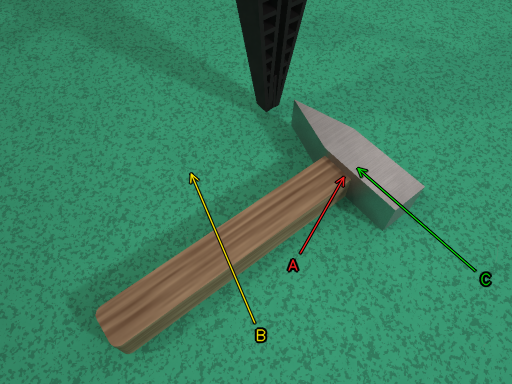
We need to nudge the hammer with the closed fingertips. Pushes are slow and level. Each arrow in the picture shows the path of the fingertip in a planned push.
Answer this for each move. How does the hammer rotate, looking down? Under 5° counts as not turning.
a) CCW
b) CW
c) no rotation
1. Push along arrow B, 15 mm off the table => b
